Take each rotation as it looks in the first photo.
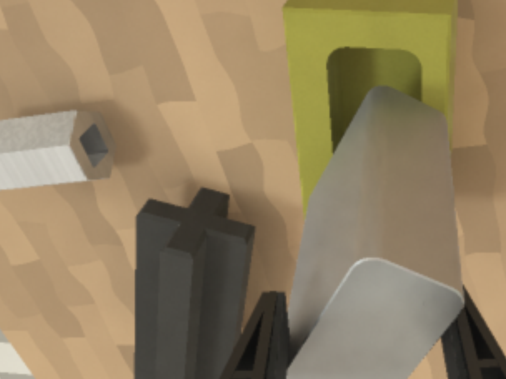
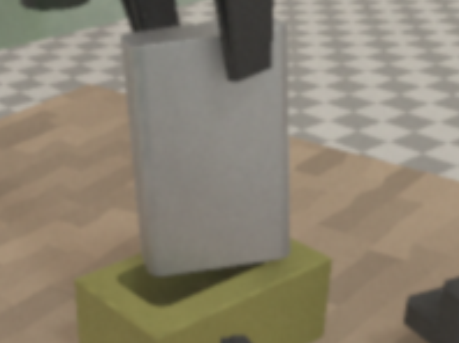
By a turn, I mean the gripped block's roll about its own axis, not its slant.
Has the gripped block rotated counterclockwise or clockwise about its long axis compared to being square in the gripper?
clockwise
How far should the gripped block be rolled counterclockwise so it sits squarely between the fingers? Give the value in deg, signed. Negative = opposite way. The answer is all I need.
+27.9
